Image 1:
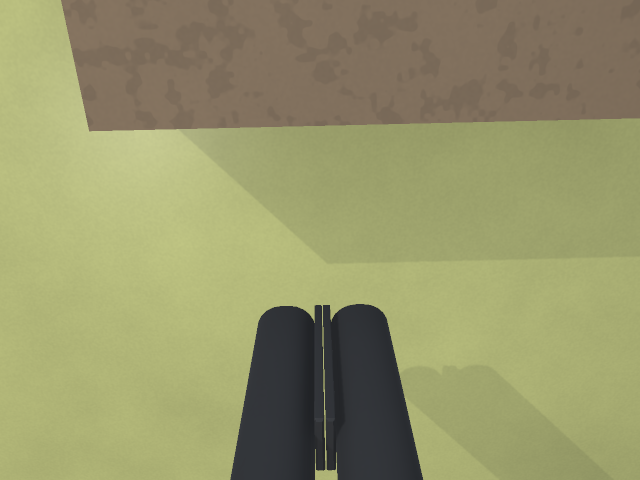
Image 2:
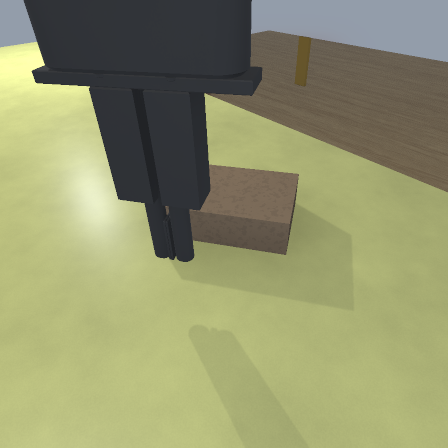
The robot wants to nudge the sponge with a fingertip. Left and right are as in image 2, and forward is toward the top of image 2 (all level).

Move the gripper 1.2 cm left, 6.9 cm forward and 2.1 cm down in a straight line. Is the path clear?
No
